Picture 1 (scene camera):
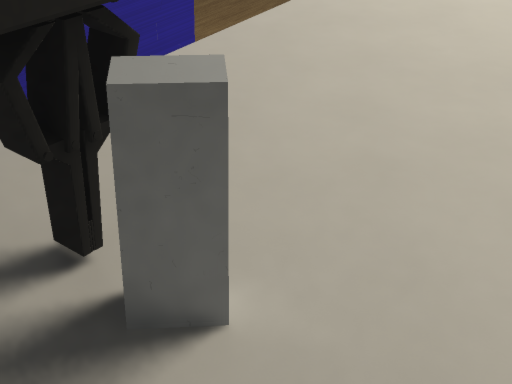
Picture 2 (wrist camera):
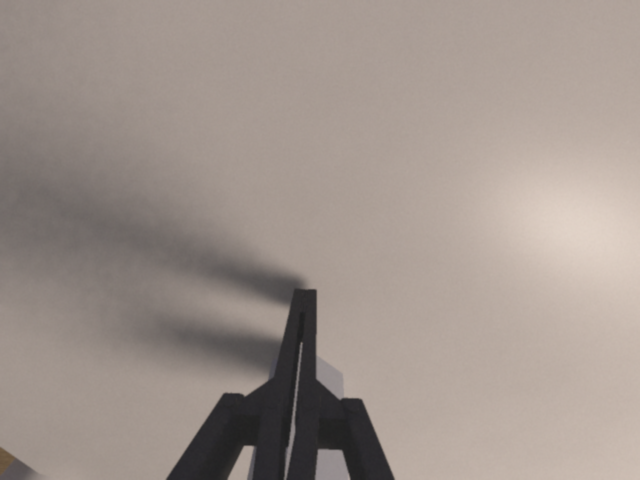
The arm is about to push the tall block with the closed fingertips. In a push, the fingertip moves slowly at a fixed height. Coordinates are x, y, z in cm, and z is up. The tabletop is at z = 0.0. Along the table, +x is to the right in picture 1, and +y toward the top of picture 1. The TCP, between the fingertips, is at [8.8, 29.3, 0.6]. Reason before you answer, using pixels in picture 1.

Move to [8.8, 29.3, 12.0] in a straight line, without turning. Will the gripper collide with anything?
Path of the gripper's tip: [78, 242] to [53, 25]
Height above the table: 0.6 cm to 12.0 cm
Nothing is in the way.
Answer: No.
